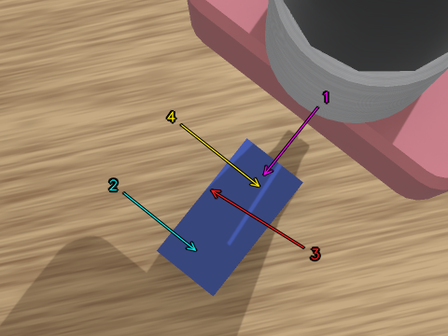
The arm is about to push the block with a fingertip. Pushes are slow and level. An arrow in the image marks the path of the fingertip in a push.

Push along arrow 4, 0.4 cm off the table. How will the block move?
It slides, and turns clockwise by about 35° (seen from above).
